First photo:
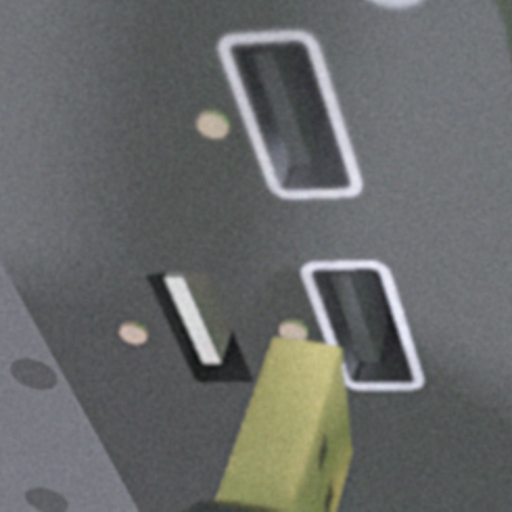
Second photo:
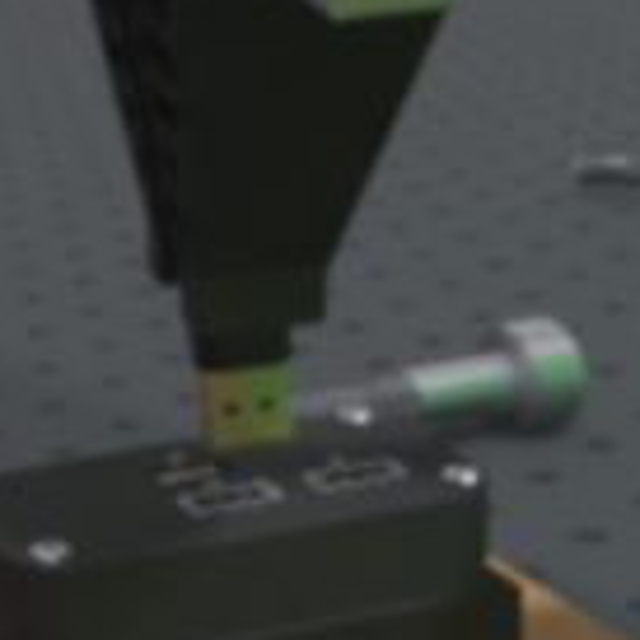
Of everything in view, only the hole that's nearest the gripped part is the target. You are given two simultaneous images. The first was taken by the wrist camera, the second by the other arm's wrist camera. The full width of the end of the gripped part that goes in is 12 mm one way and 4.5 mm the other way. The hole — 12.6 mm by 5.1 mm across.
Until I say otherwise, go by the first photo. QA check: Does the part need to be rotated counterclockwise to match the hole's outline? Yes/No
Yes
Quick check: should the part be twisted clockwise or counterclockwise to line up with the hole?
counterclockwise
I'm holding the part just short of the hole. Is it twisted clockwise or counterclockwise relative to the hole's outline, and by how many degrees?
Clockwise, 11 degrees.
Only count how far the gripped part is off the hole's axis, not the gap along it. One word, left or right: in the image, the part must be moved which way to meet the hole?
right
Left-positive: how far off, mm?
2.1 mm
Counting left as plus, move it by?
-2.1 mm
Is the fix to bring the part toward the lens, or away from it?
Away from the lens, 2.8 mm.
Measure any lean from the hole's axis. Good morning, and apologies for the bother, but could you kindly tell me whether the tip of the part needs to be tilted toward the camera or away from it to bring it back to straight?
Away
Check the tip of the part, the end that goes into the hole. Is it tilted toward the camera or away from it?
Toward the camera
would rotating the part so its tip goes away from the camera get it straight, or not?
yes
